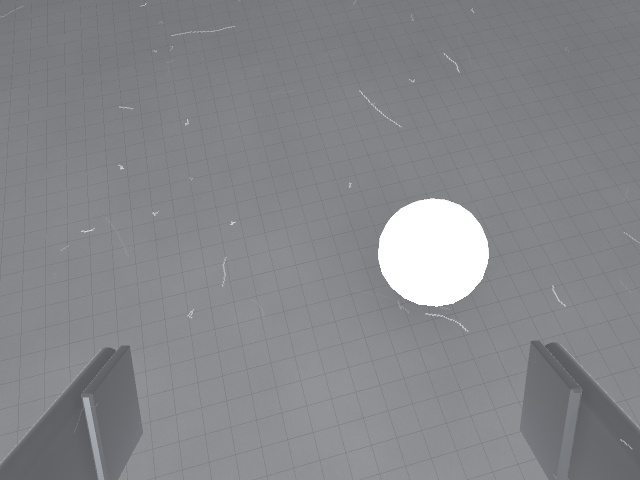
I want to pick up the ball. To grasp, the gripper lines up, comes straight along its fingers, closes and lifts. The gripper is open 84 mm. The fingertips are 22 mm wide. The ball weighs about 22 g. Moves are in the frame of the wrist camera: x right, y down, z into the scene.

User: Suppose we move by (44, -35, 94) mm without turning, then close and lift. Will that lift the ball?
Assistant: Yes.
